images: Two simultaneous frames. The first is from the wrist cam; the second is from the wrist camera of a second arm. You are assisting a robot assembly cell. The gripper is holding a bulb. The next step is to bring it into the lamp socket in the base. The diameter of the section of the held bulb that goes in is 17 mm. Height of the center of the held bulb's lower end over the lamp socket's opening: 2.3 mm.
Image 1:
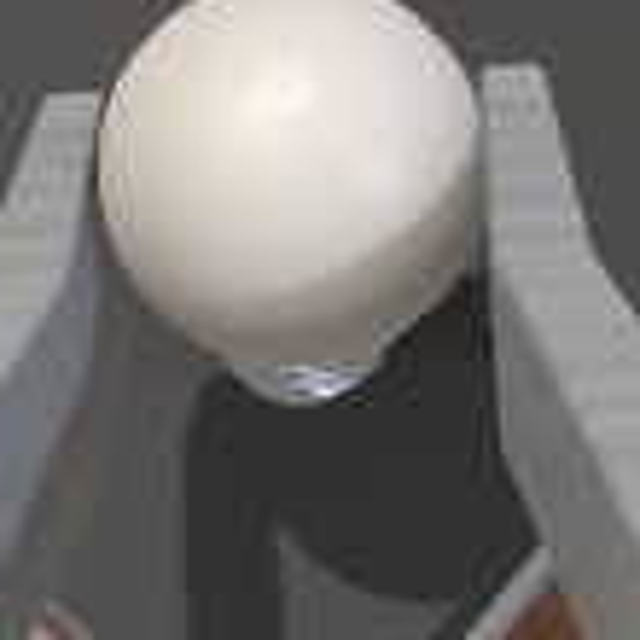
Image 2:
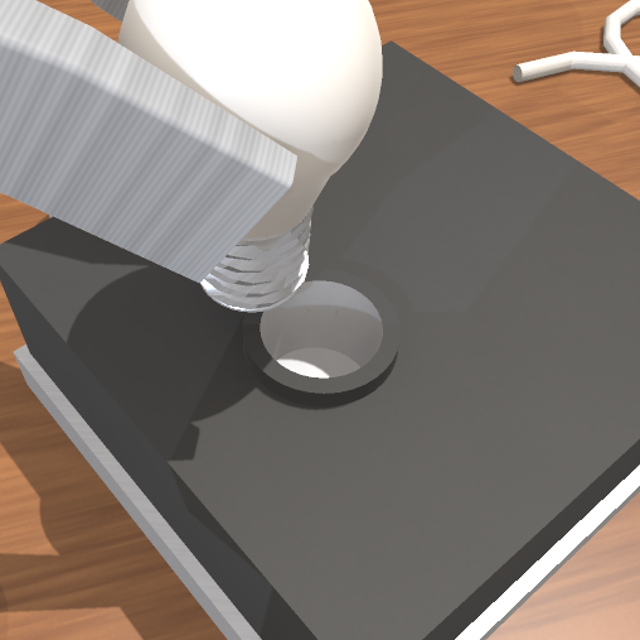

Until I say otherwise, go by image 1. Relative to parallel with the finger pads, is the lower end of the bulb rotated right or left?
left
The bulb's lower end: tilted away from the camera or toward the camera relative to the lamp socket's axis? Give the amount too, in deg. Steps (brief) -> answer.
If it were straight, the bulb would be seen about 18° from end-on
It's seen about 18° from end-on
Its upper end leans 18 - 18 = 0°
So: 0°
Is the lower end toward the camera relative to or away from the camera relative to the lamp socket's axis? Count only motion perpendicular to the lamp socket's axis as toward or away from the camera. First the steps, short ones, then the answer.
Image 1: lower end at (302, 319), lamp socket at (381, 207)
Image 2: lower end at (251, 269), lamp socket at (321, 327)
Let g be the gap along the axis, d the offset away from image 1's camera, and s the offset to the right in image 1
s ≈ -9.2 mm
In image 1 it looks -9.3 mm out along the axis: 0.35 g + 0.94 d + 0.07 s = -9.3
In image 2 it looks 7.8 mm out along the axis: 0.62 g + 0.08 d - 0.78 s = 7.8
Solving: g = 2.3 mm, d = -10.1 mm
So: toward
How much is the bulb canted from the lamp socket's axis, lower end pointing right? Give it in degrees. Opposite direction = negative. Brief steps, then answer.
Lower end at (302, 319)
50 mm back along its center line: (288, 88)
If it were straight, that would be at (245, 105)
The difference has a component of 45.4 px right
At about 14.61 px/mm, that's 45.4 / 14.61 = 3.1 mm
Its upper end leans asin(3.1 / 50) = 4° that way, so its lower end points left
So: -4
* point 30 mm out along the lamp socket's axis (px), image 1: (367, 80)
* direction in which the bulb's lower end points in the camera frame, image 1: [-0.08, 0.32, 0.94]
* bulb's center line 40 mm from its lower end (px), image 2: (249, 37)
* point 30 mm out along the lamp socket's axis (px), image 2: (334, 166)
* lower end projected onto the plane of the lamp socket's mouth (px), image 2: (252, 279)
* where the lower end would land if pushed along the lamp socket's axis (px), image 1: (304, 326)
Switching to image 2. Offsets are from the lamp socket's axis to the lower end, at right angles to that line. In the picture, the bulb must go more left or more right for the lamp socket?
More right
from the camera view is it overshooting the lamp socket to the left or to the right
to the left
